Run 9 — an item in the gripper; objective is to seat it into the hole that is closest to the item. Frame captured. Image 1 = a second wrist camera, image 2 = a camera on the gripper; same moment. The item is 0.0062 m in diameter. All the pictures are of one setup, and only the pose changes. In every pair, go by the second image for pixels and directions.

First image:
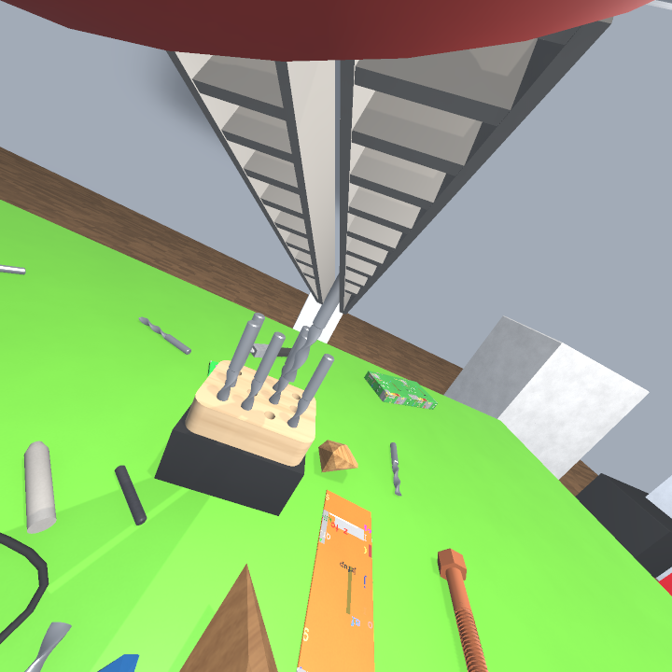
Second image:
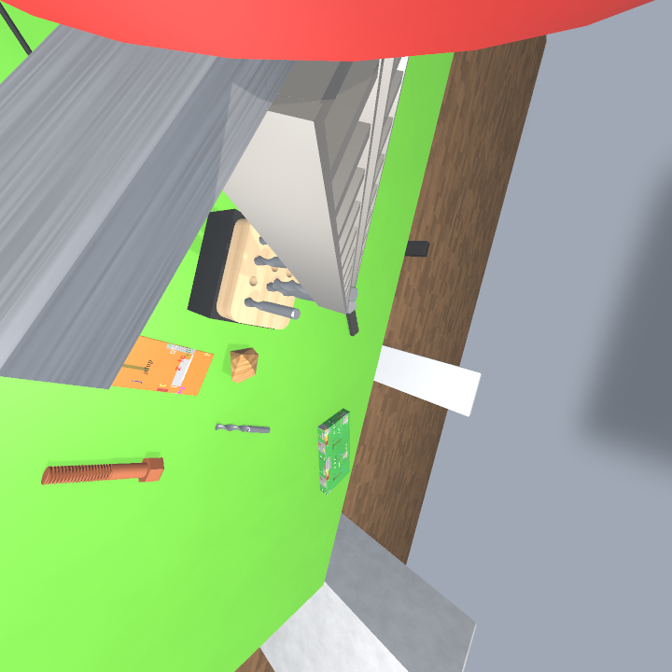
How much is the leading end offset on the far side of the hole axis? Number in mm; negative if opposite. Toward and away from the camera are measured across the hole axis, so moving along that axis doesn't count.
-4.0
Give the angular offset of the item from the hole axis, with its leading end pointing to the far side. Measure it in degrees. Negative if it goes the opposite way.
8
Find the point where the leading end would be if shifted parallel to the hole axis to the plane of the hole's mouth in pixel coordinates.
(248,278)

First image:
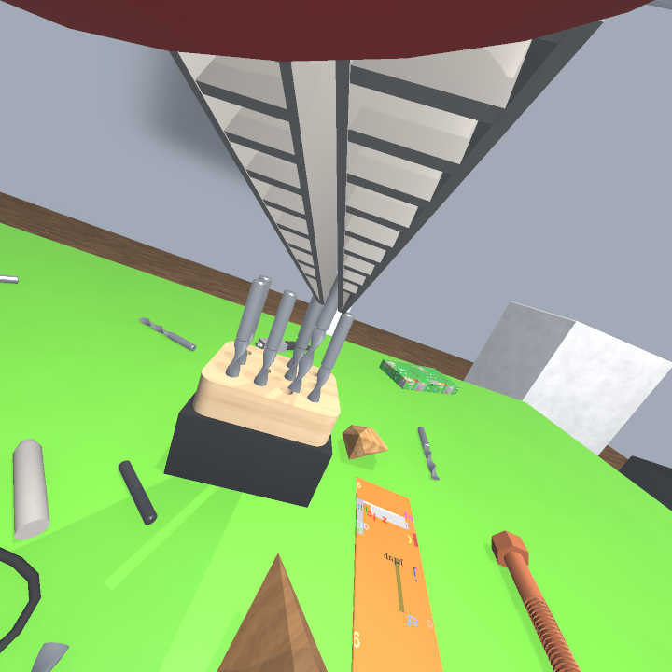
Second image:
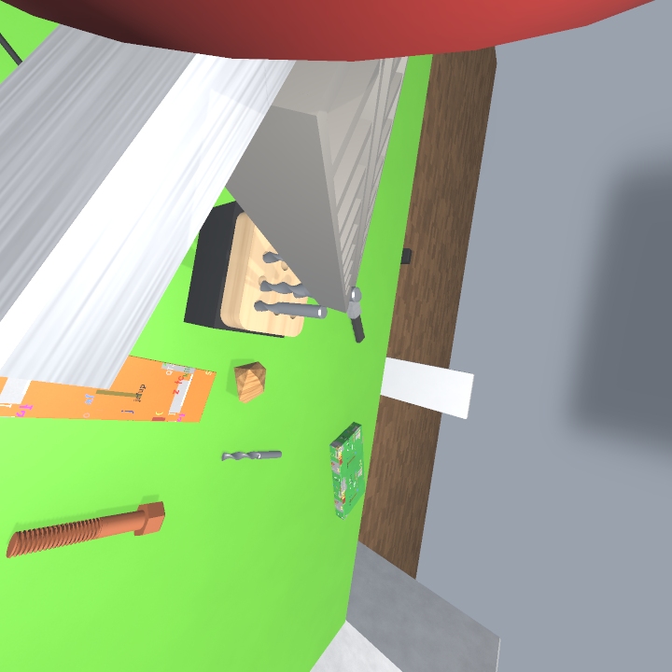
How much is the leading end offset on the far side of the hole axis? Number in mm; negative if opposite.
-2.0
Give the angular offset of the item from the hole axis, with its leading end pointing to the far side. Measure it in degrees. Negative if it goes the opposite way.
1
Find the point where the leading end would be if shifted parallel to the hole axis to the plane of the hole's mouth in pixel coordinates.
(260,285)

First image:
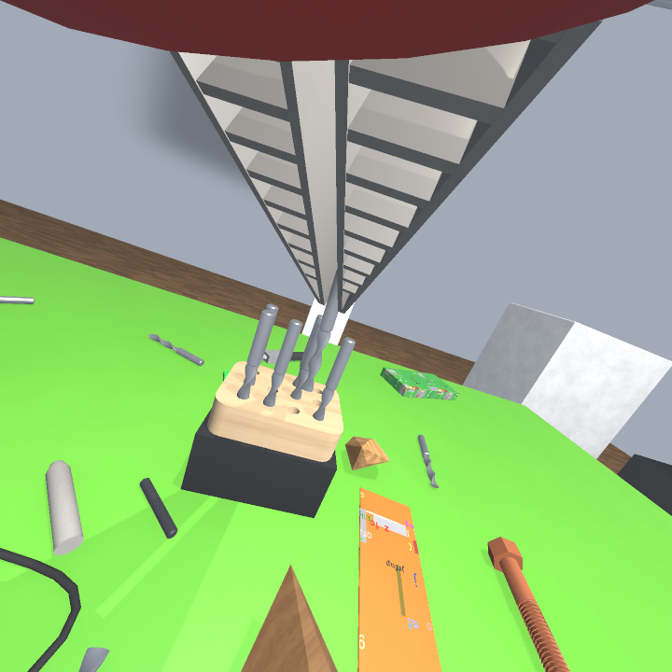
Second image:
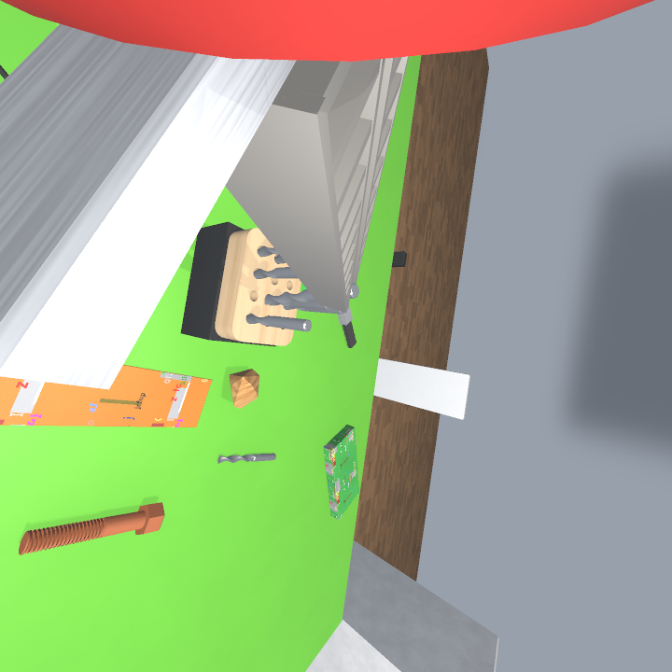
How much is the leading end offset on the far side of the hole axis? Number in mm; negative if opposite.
-3.0
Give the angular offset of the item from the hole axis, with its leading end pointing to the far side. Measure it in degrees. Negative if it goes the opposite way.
5
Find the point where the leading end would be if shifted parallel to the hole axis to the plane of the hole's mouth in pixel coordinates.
(249,298)

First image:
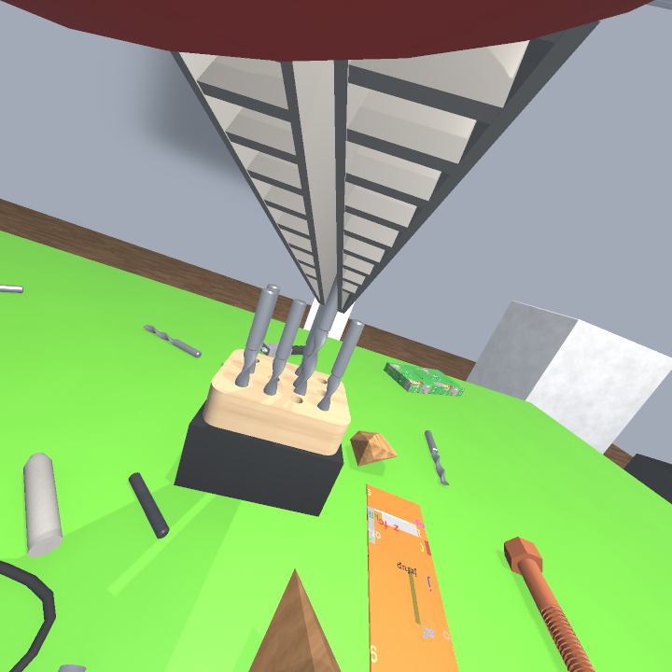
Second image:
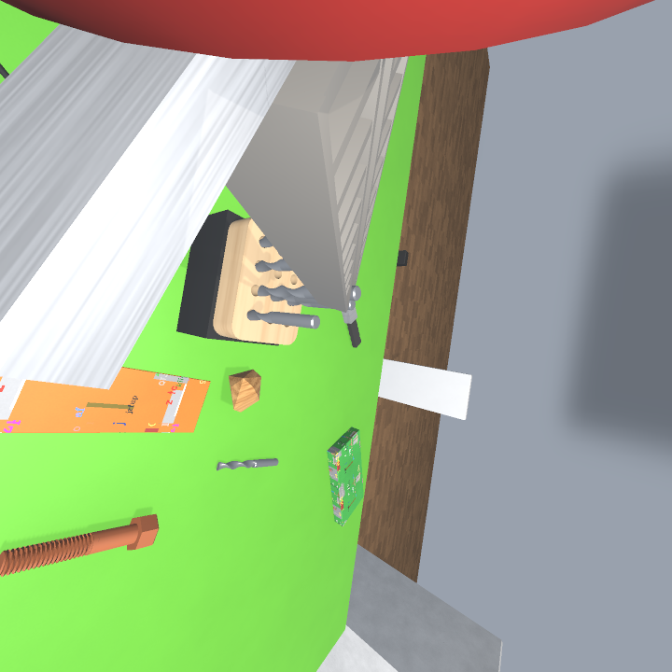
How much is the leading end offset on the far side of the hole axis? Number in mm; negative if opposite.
0.0
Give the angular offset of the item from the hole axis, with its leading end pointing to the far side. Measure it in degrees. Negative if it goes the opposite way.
0
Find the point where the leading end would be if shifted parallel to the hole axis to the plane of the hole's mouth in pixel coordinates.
(255,290)
